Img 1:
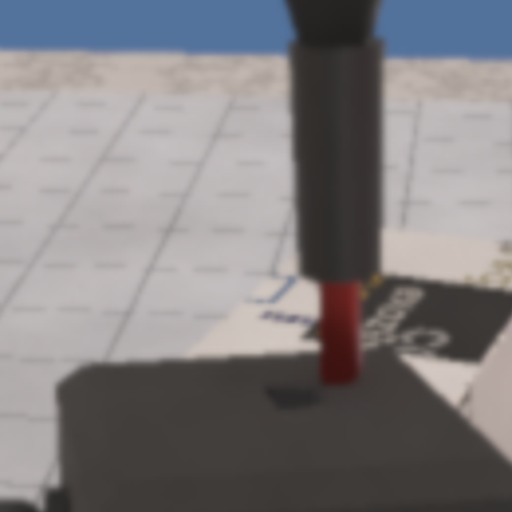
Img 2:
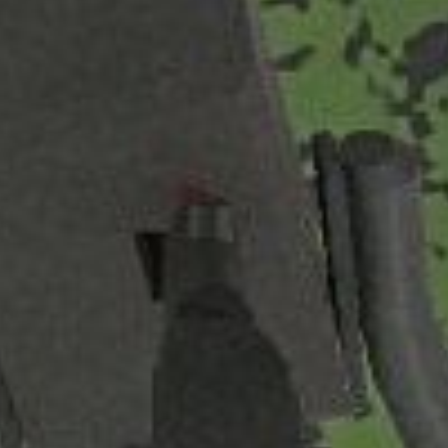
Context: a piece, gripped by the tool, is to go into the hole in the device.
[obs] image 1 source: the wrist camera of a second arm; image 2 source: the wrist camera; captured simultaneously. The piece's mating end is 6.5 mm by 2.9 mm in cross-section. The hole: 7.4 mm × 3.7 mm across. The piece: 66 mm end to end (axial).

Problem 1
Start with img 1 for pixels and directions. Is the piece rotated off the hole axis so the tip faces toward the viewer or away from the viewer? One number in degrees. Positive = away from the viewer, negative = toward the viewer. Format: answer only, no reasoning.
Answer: 0

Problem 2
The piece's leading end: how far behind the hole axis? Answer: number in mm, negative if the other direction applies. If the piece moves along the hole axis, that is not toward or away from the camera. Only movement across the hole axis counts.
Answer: 4.6

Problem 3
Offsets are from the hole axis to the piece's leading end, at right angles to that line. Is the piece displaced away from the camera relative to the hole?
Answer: Yes

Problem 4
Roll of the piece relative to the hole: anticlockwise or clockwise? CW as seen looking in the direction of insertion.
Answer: clockwise

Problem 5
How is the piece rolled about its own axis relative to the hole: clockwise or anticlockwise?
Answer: clockwise

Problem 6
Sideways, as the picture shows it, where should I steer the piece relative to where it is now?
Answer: Further left

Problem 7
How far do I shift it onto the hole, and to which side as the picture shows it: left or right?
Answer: 3.5 mm to the left
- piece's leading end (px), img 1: (341, 377)
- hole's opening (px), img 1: (296, 395)
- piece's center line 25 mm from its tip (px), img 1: (336, 56)
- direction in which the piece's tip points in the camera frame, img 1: [0.03, 0.99, 0.15]
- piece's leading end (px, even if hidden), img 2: (197, 214)
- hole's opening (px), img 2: (161, 263)
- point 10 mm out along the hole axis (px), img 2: (164, 317)
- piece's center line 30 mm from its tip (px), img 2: (213, 387)
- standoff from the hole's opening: 0.2 mm
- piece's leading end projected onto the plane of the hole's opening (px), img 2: (197, 213)
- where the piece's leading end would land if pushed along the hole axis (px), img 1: (341, 379)
